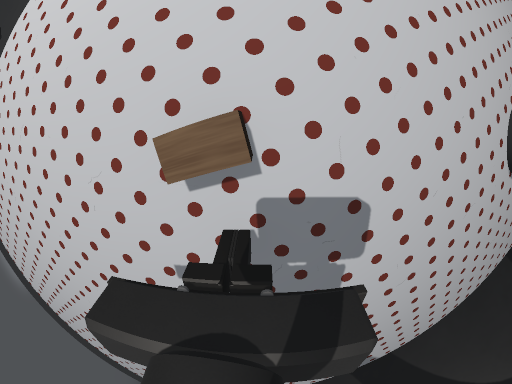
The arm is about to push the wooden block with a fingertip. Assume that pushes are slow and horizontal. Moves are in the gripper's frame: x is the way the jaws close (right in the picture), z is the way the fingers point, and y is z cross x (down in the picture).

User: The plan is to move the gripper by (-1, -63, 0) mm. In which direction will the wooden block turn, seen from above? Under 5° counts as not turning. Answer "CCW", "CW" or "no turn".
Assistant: CCW

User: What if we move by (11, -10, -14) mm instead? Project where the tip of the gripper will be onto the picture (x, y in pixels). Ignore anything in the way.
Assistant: (254, 241)
